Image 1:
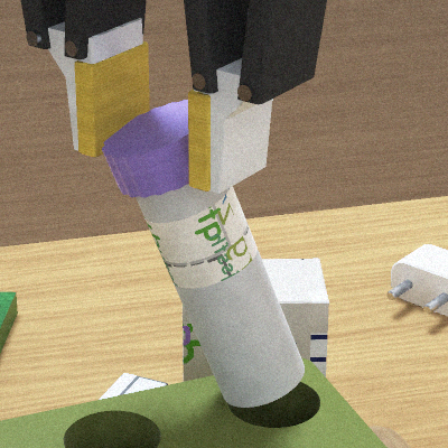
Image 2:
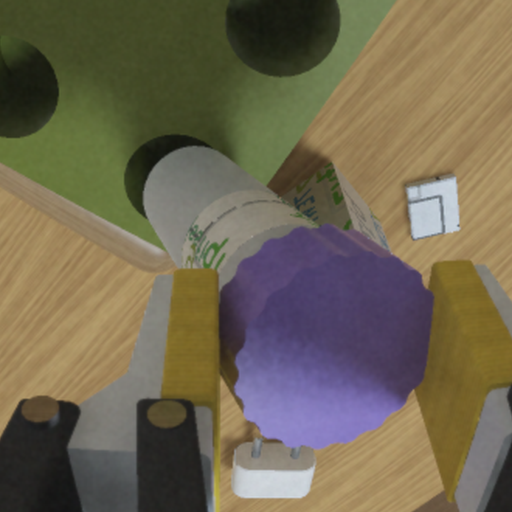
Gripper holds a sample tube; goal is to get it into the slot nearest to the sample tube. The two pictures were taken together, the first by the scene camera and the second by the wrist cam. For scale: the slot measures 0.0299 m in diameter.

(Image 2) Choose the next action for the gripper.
Tilt the sample tube's rear end 15° left and 14° farther from the camera, pivoting on its leading end. Shift the sample tube 4.7 mm left and 0.8 mm closer to the camera. Then slide it straight in.
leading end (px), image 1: [264, 383]
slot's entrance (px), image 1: [273, 401]
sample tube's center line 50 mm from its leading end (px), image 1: [210, 252]
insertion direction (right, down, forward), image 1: [-0.01, 0.89, 0.46]
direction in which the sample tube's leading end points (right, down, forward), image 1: [0.34, 0.83, 0.43]
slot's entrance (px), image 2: [176, 183]
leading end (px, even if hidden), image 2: [192, 194]
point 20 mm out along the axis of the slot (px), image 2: [172, 219]
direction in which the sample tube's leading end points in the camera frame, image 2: [-0.28, -0.15, 0.95]
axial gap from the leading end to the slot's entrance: 4.6 mm
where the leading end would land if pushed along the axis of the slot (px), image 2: [193, 187]
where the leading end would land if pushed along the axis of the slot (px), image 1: [264, 395]
